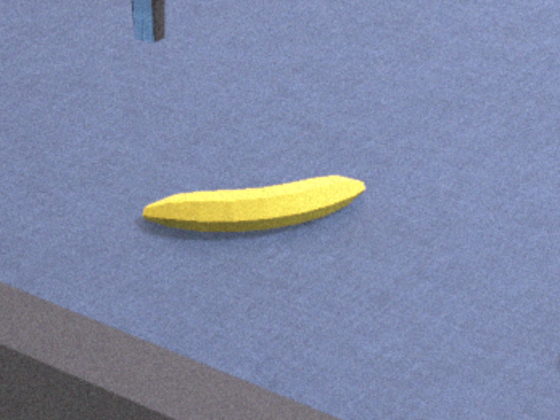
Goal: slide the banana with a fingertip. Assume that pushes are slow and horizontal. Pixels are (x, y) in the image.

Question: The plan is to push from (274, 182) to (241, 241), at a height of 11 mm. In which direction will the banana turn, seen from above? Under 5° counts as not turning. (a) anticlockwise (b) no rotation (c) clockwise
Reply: c
